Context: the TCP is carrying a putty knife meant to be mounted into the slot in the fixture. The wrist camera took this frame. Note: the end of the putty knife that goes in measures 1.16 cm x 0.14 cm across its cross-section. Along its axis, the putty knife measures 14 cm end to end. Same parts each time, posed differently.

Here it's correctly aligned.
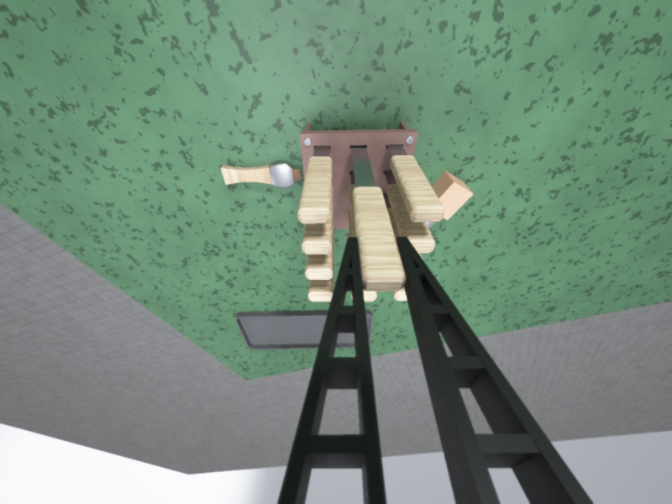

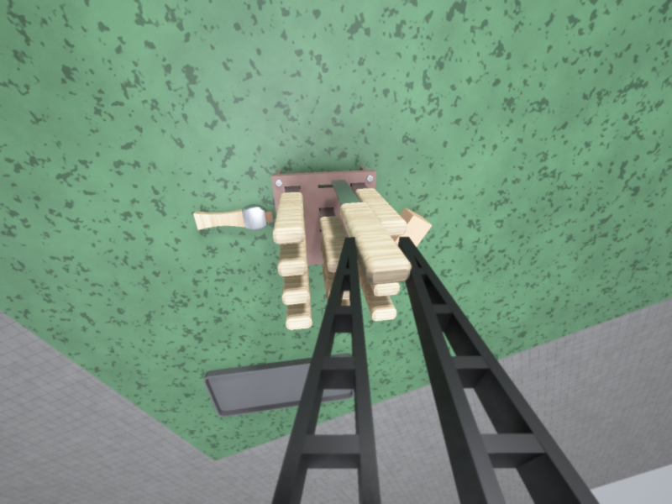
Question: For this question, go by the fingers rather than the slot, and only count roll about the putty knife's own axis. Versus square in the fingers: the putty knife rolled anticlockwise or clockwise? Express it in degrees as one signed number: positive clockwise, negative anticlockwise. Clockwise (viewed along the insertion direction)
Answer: -1
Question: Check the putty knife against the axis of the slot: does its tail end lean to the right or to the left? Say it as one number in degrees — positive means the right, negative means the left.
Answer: 0
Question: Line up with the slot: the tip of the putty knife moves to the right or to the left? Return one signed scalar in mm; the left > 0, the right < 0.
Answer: 9.2
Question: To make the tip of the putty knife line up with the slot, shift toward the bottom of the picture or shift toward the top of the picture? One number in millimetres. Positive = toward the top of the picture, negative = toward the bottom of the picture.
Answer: -6.8
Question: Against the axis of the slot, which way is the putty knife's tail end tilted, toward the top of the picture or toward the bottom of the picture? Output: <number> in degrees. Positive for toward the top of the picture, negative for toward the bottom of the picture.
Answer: 0
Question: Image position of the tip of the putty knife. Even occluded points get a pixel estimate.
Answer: (337, 180)

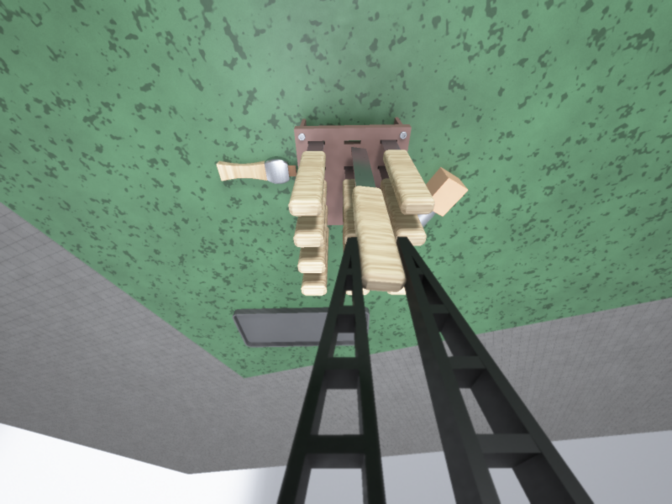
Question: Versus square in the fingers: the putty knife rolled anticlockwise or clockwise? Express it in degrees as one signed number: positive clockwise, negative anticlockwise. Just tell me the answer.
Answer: 8
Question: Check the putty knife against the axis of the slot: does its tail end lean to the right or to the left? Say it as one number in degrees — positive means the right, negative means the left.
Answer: 0
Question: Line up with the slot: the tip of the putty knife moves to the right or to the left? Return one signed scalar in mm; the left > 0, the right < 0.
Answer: 3.9
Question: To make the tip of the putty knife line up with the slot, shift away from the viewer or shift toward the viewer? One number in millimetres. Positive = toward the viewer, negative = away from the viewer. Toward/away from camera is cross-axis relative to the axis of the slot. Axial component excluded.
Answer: 3.4
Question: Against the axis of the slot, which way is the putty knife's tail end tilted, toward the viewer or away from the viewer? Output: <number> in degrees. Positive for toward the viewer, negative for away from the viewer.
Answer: 0
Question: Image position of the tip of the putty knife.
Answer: (358, 148)

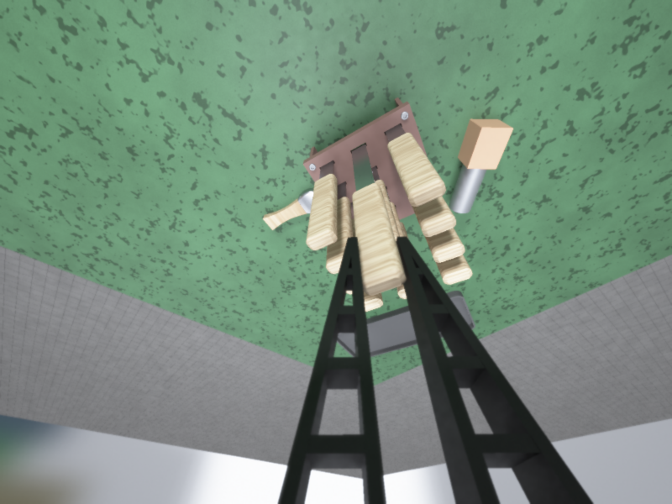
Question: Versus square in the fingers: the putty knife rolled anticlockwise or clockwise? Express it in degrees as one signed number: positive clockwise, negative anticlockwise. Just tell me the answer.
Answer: -28
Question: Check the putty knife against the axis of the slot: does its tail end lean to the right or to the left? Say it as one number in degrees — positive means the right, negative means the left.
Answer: 0
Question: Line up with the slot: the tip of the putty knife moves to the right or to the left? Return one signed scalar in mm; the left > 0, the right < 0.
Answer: -0.1
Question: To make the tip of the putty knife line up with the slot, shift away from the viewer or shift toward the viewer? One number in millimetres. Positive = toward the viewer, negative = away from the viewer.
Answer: -0.1
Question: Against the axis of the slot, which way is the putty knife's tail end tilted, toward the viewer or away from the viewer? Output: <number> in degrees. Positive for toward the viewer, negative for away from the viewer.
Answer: 0
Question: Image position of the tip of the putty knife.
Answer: (358, 148)

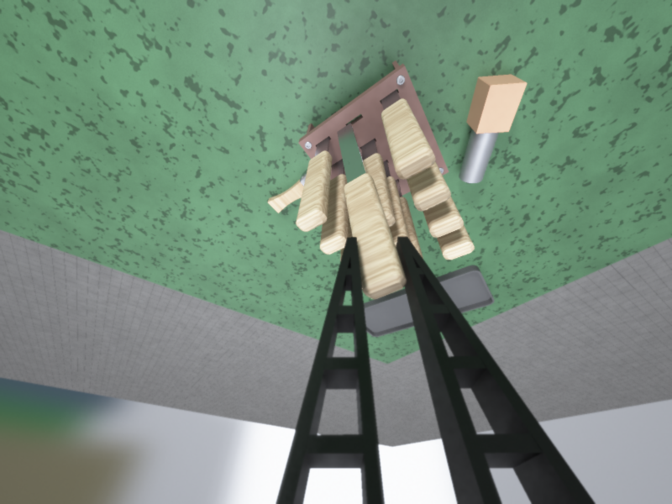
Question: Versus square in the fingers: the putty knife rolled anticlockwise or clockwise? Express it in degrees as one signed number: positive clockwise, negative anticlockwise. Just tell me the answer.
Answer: -31
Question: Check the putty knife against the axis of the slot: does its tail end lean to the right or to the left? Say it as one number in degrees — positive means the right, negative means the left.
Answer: 7
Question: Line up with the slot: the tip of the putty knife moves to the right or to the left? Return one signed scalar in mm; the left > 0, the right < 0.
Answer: -7.5
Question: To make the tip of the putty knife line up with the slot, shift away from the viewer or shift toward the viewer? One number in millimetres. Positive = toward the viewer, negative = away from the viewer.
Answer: 2.9
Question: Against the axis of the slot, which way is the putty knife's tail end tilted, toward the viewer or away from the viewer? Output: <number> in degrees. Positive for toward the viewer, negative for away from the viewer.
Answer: -3
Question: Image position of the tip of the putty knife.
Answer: (344, 127)

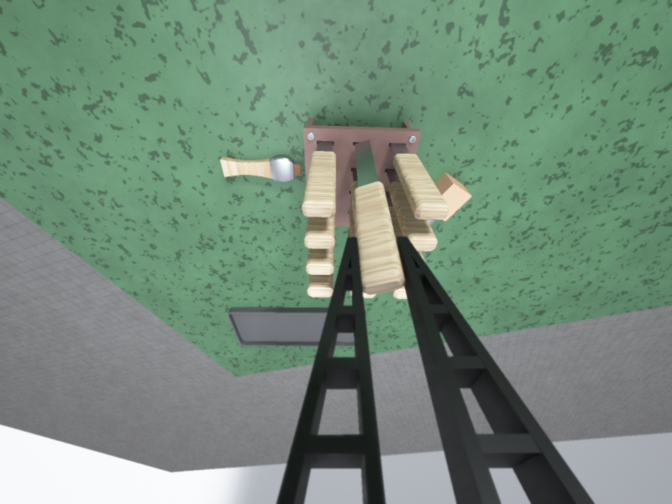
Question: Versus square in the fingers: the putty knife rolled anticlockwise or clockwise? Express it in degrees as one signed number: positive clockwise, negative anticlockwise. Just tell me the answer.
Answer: -19
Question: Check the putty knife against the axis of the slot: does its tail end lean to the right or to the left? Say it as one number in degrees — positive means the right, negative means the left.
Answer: -2
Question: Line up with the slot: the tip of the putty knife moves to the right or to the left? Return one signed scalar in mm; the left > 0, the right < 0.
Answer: 0.9
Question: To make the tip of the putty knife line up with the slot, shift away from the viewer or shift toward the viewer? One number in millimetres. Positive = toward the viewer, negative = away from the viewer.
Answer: -2.5
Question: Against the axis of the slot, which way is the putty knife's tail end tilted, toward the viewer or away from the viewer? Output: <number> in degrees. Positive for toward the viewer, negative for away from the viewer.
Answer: -2
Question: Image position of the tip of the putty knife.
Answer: (362, 142)
